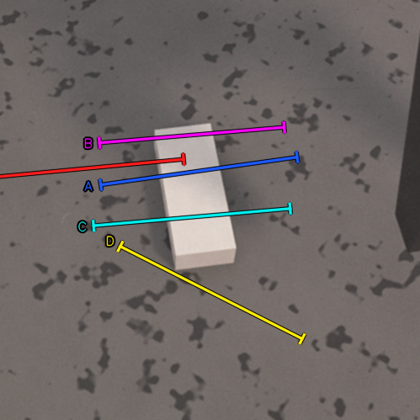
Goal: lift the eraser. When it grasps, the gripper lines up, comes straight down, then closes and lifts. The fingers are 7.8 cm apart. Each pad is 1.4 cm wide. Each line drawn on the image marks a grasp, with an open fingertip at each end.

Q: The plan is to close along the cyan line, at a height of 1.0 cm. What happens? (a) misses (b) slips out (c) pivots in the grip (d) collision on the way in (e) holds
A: e
